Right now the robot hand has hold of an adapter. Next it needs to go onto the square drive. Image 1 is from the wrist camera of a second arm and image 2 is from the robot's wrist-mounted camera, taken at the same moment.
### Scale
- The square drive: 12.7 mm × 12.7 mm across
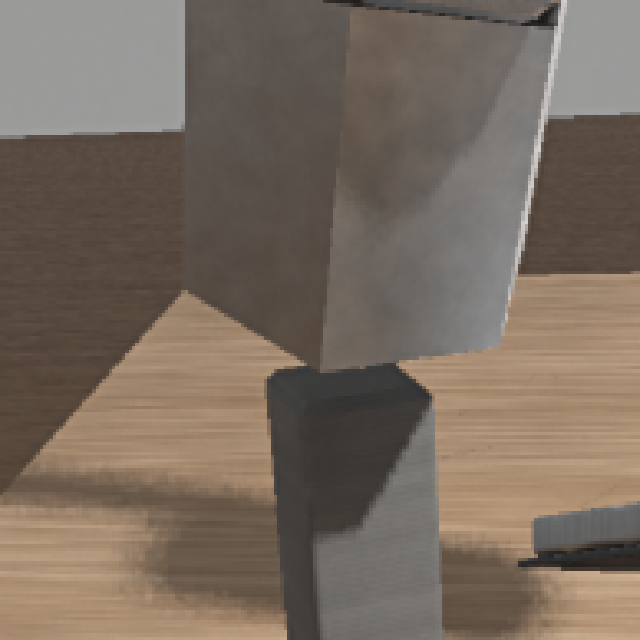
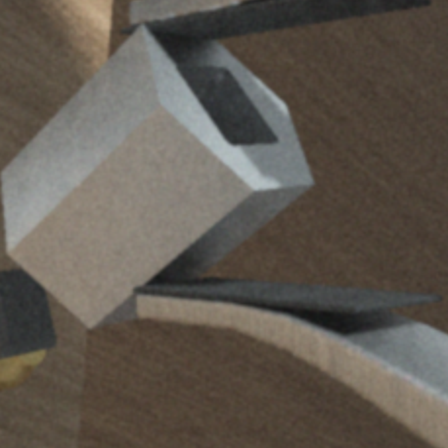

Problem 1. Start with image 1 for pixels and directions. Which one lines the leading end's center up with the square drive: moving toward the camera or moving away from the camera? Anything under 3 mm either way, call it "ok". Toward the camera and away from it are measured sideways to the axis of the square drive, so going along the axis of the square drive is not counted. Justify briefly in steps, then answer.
Image 1: leading end at (357, 270), square drive at (346, 376)
Image 2: leading end at (76, 244), square drive at (27, 309)
Let g be the gap along the axis, d the offset away from image 1's camera, and s the offset to the right in image 1
s ≈ 1.5 mm
In image 1 it looks 8.8 mm out along the axis: 0.95 g + 0.31 d = 8.8
In image 2 it looks -7.2 mm across the axis (down is positive): 0.94 d - 0.35 s = -7.2
Solving: g = 11.6 mm, d = -7.1 mm
Answer: away
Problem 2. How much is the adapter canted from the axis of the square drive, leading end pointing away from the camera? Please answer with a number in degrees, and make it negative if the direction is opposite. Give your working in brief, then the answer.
If it were straight, the adapter would be seen about 76° from end-on
It's seen about 57° from end-on
Its rear end leans 76 - 57 = 19° toward the camera, so its leading end points away from the camera
Answer: 19
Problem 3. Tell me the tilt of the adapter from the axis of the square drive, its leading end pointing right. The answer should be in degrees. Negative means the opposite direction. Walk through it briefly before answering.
Leading end at (357, 270)
20 mm back along its center line: (379, 44)
If it were straight, that would be at (342, 17)
The difference has a component of 34.1 px right
At about 12.99 px/mm, that's 34.1 / 12.99 = 2.6 mm
Its rear end leans asin(2.6 / 20) = 7° that way, so its leading end points left
Answer: -7
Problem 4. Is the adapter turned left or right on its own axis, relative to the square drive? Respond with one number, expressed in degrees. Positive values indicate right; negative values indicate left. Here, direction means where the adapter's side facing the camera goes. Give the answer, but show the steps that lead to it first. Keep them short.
Across its leading end, its midline runs from (193, 290) to (512, 250)
Matched to the square drive, that would run from (192, 288) to (513, 252)
So it's rolled about 1° right
Answer: 1
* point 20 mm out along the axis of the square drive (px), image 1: (332, 151)
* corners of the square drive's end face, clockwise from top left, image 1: (274, 369), (383, 352), (422, 384), (307, 403)
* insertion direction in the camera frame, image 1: [0.06, 0.89, 0.45]
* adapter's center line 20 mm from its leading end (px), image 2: (166, 161)
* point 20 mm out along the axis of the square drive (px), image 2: (131, 281)
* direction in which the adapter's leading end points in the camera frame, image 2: [-0.57, 0.61, 0.55]
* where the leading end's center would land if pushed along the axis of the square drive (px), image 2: (19, 261)
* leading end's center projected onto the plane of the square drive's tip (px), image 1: (364, 401)
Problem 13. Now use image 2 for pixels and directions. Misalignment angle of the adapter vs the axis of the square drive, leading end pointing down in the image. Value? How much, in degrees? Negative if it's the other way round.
21
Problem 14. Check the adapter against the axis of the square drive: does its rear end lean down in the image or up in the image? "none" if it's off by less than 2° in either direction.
up
